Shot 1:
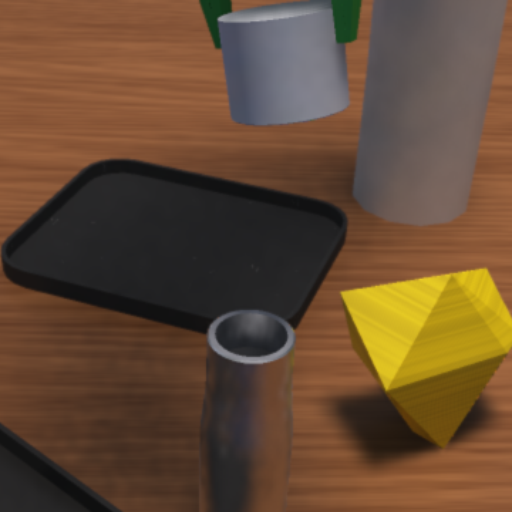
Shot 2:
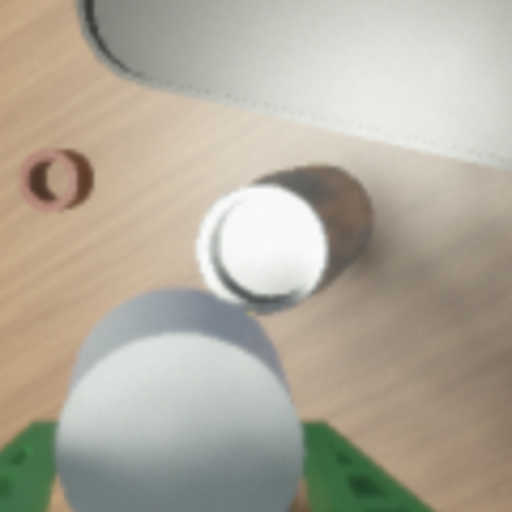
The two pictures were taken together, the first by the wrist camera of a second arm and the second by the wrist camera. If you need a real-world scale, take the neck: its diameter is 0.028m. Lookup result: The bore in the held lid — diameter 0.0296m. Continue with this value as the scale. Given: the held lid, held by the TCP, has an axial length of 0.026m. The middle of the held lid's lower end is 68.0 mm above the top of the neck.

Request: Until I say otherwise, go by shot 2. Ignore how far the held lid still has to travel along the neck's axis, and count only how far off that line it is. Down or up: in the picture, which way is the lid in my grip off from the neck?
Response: down
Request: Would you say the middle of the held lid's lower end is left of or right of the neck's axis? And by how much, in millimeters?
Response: 0.8 mm left
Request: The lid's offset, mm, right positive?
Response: -0.8 mm
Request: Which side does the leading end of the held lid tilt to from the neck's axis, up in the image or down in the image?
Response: up
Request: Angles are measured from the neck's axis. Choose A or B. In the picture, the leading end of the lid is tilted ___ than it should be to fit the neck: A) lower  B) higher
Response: B
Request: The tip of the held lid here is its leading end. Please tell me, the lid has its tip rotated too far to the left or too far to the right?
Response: Too far to the left.
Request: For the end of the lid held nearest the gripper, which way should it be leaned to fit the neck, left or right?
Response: left
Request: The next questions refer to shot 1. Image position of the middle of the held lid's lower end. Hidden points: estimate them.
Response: (290, 110)
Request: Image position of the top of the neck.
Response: (251, 334)
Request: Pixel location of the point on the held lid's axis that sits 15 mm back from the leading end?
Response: (284, 54)
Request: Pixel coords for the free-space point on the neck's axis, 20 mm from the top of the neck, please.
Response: (254, 281)
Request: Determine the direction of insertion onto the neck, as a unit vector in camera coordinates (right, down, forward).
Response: [-0.05, 0.75, 0.66]
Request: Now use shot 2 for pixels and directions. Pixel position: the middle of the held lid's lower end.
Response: (178, 390)
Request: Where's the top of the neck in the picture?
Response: (260, 250)
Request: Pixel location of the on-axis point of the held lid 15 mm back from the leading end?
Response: (179, 425)
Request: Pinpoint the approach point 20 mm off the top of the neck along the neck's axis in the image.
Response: (242, 260)
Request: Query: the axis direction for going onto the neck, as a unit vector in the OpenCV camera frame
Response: [0.25, -0.07, 0.97]
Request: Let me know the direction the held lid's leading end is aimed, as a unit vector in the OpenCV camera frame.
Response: [0.00, -0.18, 0.98]
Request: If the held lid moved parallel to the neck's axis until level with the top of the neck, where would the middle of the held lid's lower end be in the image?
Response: (256, 322)
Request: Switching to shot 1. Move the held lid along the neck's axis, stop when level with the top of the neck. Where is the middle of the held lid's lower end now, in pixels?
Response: (275, 311)
